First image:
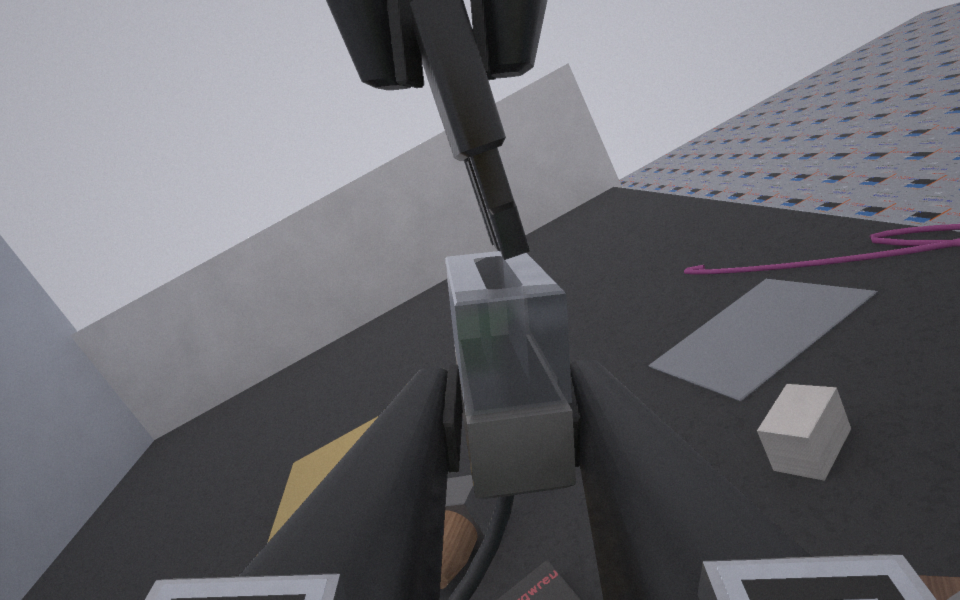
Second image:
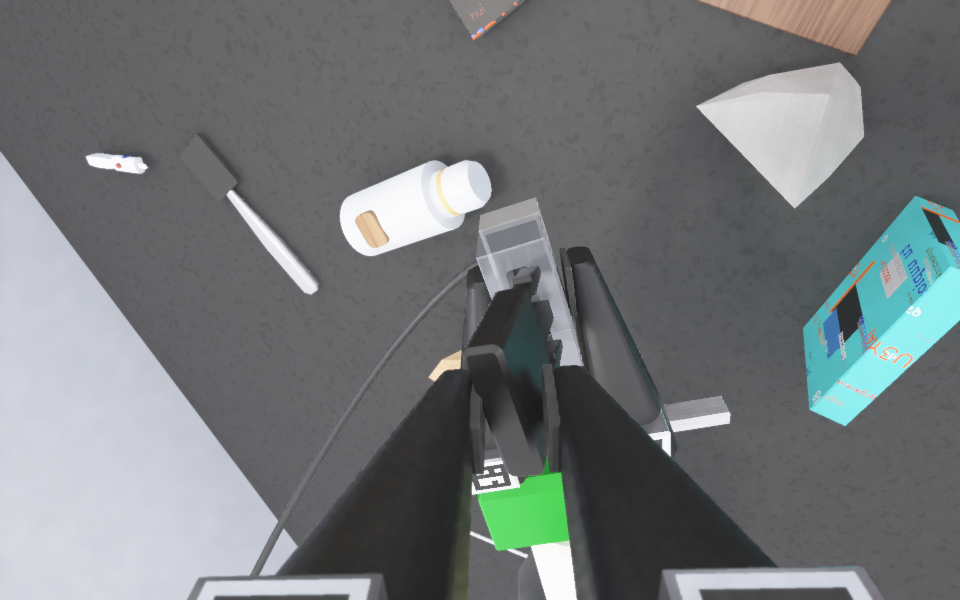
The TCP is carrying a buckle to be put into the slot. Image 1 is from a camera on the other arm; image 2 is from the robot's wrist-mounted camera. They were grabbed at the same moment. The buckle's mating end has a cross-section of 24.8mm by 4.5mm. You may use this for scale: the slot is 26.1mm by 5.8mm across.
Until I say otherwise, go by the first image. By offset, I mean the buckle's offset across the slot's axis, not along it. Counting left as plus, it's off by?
-2.7 mm
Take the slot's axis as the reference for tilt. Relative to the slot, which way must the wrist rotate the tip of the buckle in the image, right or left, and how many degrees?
Left, 13 degrees
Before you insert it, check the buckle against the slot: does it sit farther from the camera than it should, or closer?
Farther
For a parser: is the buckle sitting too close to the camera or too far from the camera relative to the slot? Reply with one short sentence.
It is too far from the camera.
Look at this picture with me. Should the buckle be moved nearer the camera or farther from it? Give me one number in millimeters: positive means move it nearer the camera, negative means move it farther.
+2.9 mm
